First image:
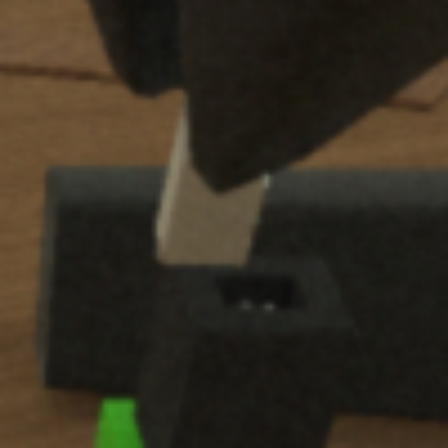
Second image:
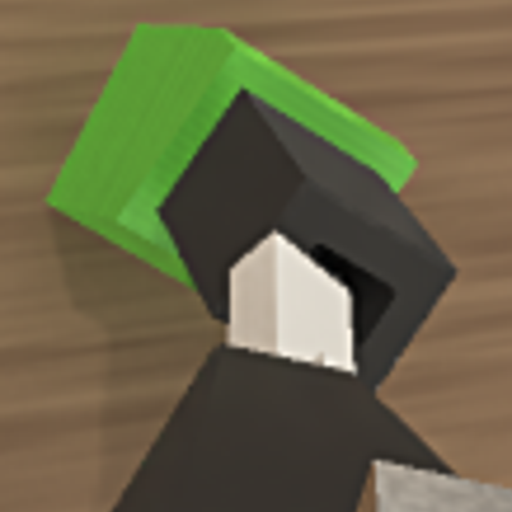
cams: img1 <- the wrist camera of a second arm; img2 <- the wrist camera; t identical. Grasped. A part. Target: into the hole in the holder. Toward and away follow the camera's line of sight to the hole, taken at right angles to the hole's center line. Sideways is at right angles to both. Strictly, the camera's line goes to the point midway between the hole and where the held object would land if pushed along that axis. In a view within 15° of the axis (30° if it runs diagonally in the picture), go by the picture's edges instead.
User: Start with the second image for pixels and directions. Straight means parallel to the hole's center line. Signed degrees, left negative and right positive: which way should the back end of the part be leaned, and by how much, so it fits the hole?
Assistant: +18°
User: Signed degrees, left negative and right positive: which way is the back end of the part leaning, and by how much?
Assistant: -18°
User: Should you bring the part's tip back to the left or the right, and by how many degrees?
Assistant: The left, 18°
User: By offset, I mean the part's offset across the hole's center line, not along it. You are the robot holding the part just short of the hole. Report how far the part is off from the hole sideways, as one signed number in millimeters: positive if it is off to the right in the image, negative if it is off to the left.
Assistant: -2 mm
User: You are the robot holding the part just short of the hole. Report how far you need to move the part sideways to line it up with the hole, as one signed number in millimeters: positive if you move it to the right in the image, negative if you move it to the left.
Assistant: +2 mm
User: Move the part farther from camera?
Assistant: Yes
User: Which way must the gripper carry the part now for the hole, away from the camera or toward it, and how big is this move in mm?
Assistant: Away from the camera, 6 mm.
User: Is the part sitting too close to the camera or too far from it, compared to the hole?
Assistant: Too close
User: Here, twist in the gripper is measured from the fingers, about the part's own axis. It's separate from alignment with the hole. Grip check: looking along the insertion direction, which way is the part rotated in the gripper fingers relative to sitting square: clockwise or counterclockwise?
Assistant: Clockwise
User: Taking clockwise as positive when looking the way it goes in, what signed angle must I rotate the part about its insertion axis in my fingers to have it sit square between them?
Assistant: -30°
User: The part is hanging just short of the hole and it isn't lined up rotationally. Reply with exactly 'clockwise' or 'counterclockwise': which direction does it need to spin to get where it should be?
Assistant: counterclockwise
